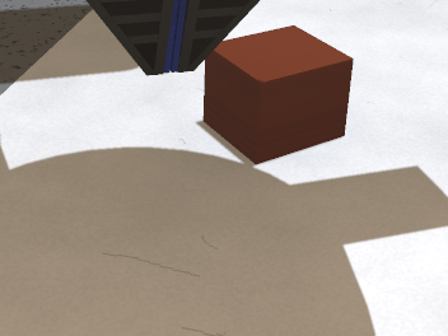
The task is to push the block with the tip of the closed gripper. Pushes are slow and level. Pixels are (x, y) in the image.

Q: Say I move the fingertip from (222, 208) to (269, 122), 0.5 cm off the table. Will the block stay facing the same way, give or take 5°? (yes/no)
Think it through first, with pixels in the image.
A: In the image, it goes mostly up.
The center of mass is at (276, 90). Projected to the push's height, it's at (274, 109).
The push's line passes through the center of mass.
Pushing up, through the center of mass, slides it with almost no turn.
Answer: yes
